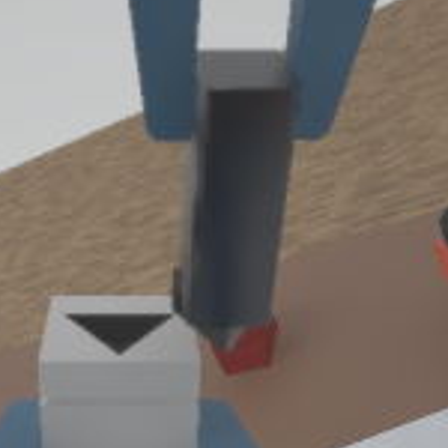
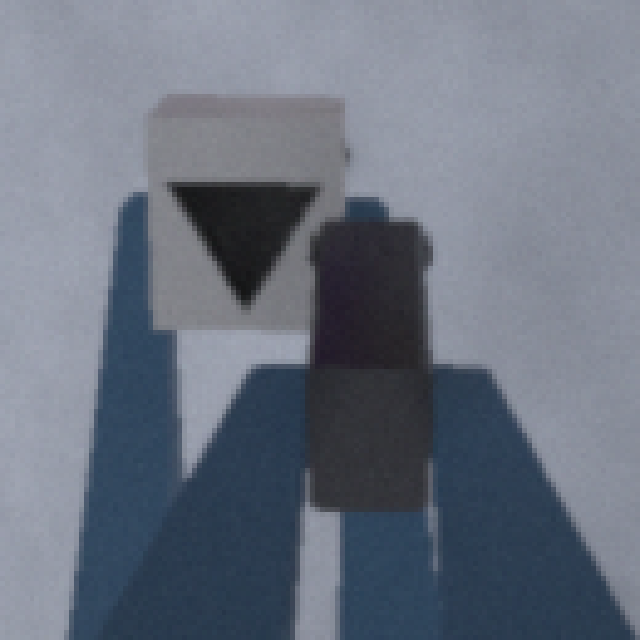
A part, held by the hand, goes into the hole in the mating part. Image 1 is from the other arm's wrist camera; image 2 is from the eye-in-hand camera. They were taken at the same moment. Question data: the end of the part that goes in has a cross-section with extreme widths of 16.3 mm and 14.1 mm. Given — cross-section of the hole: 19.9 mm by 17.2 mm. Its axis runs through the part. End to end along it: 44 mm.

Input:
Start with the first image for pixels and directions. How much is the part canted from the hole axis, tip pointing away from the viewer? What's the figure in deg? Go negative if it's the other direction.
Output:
11.2
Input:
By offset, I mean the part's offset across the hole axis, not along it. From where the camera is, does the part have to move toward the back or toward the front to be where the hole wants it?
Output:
back
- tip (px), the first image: [219, 325]
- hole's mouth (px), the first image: [119, 326]
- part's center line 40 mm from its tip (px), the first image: [240, 96]
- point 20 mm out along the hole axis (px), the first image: [119, 217]
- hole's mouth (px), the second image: [245, 227]
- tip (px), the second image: [370, 263]
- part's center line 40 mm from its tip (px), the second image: [369, 421]
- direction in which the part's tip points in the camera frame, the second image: [-0.01, -0.50, 0.87]
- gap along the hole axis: 2.0 mm
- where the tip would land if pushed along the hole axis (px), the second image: [370, 259]
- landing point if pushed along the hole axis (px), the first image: [218, 335]
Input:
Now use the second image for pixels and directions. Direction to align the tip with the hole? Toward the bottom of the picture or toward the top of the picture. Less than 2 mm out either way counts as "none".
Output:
up
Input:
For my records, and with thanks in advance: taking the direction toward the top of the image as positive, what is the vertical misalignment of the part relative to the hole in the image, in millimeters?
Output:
-4.7 mm
